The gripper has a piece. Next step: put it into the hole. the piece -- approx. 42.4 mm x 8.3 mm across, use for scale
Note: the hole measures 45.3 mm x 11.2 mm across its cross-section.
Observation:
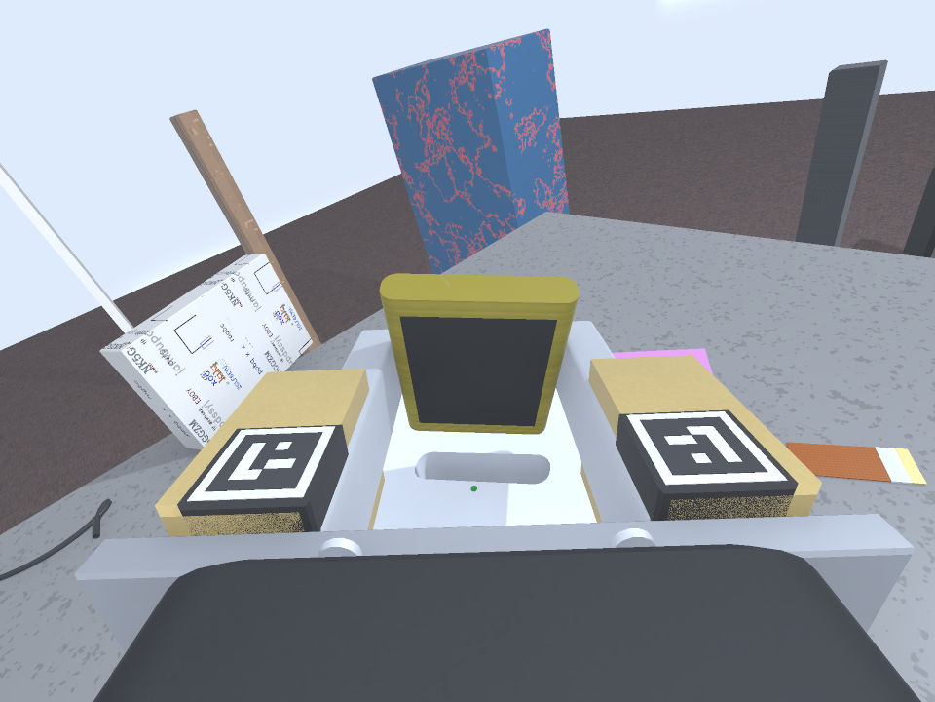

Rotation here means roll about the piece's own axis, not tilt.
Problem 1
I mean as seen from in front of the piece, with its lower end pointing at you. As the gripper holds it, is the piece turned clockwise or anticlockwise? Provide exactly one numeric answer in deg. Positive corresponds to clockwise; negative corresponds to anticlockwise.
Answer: -3.4
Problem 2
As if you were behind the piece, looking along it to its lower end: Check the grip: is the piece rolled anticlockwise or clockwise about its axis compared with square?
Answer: Clockwise
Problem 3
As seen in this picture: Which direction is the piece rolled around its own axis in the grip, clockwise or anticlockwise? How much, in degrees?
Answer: 3.4° clockwise
